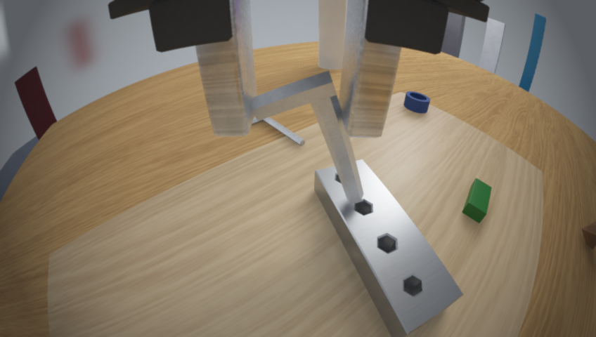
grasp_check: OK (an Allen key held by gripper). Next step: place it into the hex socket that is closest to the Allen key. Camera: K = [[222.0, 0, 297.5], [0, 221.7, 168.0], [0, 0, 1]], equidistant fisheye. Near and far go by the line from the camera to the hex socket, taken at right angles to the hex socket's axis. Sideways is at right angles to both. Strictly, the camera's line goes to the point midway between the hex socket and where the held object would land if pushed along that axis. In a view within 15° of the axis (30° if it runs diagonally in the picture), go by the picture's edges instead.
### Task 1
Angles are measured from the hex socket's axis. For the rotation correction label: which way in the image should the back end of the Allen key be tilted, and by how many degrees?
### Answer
Right, 16°
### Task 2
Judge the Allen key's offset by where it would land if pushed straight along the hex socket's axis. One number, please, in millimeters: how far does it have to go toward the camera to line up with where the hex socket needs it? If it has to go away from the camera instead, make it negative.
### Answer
+3.1 mm
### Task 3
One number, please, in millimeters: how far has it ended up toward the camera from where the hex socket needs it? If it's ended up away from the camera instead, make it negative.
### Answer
-3.1 mm
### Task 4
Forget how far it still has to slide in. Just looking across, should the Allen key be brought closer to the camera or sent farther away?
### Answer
closer
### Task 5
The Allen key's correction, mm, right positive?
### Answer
6.1 mm
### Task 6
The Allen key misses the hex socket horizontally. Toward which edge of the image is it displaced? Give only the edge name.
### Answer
left
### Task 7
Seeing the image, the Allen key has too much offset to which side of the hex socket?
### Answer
The left
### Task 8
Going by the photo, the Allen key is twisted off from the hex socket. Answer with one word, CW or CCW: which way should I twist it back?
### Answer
CCW
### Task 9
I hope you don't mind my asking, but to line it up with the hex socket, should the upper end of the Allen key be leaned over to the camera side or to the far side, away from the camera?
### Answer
Far side
